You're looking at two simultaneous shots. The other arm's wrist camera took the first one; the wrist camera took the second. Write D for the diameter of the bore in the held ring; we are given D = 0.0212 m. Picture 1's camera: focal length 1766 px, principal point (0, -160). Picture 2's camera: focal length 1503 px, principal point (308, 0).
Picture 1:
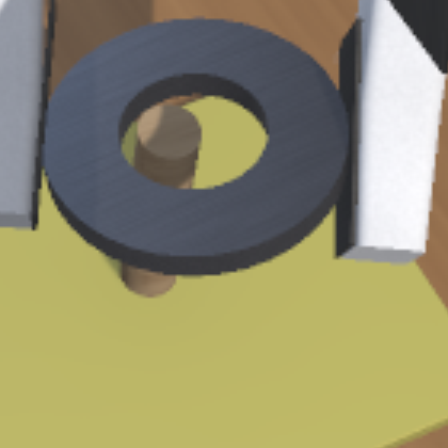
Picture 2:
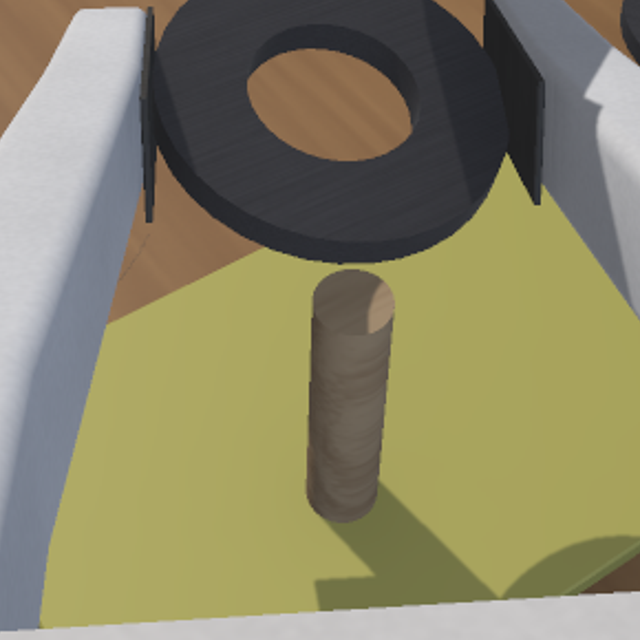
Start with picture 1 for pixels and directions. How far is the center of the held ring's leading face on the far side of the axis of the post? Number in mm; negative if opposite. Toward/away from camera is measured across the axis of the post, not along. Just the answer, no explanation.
-14.6
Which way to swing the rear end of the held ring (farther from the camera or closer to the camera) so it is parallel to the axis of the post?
closer
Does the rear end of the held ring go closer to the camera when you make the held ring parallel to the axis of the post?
yes
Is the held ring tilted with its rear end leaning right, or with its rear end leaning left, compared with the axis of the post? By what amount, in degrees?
left, 10 deg
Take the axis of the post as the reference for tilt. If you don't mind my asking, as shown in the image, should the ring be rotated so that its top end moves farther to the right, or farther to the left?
Its top end should move 10° farther to the right.
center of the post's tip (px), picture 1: (169, 131)
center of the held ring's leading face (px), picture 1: (194, 151)
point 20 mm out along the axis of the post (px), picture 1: (181, 54)
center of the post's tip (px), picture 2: (353, 301)
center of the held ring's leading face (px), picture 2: (326, 114)
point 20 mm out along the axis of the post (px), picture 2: (360, 192)
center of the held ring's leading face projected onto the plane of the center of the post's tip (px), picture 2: (322, 208)
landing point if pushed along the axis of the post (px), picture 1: (183, 215)
